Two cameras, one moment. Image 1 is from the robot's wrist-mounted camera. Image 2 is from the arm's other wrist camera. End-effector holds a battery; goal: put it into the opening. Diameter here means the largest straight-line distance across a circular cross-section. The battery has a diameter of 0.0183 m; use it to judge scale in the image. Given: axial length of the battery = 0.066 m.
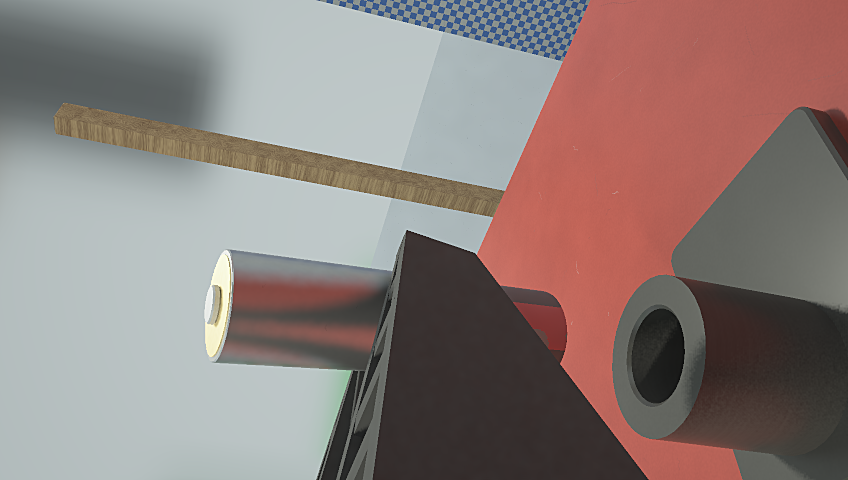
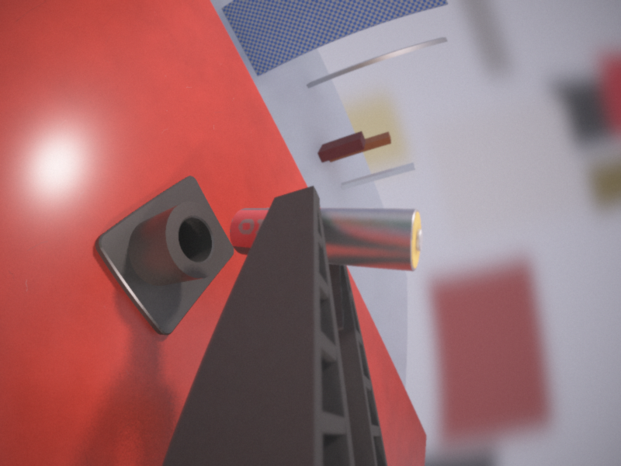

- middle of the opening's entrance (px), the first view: [653, 354]
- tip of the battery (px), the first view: [539, 335]
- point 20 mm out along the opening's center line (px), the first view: [569, 342]
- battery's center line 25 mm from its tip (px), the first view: [433, 325]
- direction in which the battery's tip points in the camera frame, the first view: [0.88, 0.14, 0.46]
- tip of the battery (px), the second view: [245, 231]
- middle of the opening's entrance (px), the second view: [197, 239]
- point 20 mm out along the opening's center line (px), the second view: [229, 229]
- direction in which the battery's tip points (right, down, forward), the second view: [-0.87, -0.04, 0.49]
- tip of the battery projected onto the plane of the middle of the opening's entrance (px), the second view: [198, 245]
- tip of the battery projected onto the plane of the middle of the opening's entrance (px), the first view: [660, 354]
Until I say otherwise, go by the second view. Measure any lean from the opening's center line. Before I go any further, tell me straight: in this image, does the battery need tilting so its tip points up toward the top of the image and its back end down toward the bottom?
No
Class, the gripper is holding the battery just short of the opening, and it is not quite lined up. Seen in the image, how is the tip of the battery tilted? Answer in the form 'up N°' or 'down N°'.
up 14°
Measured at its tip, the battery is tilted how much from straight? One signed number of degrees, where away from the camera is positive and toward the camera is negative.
+7°
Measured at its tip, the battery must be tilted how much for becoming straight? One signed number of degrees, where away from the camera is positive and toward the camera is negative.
-7°
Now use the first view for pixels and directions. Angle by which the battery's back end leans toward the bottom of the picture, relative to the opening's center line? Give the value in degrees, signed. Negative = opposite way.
3
